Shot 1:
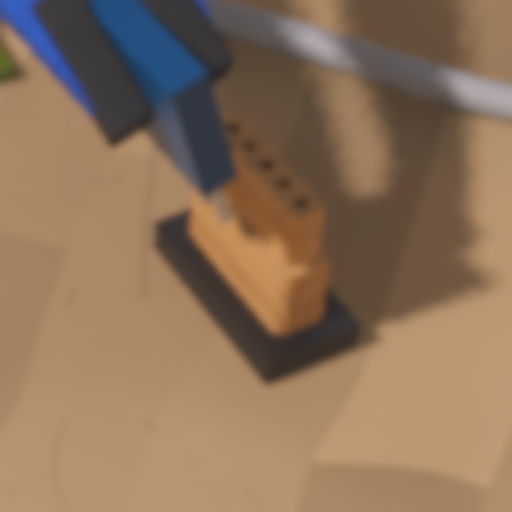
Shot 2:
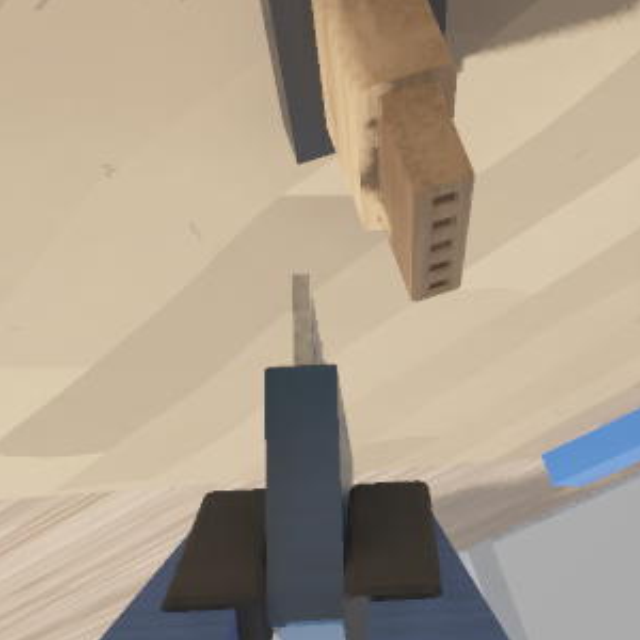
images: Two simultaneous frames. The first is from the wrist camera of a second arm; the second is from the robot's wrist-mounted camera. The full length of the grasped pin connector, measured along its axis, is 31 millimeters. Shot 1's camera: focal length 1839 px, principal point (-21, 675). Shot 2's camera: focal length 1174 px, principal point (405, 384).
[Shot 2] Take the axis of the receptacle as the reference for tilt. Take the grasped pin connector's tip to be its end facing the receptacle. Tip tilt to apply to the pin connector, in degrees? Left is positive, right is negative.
+16°
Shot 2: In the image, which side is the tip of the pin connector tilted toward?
Right
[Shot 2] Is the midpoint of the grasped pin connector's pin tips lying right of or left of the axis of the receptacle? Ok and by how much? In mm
left, 15 mm
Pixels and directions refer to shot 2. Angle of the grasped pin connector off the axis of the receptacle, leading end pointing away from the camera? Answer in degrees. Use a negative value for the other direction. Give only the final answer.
5
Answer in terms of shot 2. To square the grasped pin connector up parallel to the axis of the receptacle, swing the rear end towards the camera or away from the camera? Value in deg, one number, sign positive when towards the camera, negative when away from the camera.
-5
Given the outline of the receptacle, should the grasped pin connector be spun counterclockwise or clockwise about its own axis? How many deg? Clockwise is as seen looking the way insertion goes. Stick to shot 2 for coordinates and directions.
0°
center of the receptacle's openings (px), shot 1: (266, 163)
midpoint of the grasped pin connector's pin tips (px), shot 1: (191, 183)
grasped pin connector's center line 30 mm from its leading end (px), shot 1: (144, 40)
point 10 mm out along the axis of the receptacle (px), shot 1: (271, 113)
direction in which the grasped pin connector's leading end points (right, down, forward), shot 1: [0.32, 0.46, 0.83]
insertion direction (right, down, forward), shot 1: [0.05, 0.56, 0.83]
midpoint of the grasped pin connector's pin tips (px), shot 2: (310, 323)
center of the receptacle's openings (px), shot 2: (441, 247)
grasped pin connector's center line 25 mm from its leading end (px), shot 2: (317, 578)
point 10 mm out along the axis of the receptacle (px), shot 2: (476, 337)
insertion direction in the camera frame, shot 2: [-0.33, -0.90, 0.28]
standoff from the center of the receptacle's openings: 3 mm
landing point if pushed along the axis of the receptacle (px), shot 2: (301, 296)
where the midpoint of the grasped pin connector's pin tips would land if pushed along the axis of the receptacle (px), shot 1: (190, 197)
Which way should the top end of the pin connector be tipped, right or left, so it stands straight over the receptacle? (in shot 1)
It should be tipped right.
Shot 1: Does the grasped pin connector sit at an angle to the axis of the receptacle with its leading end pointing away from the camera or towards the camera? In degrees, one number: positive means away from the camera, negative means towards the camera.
7
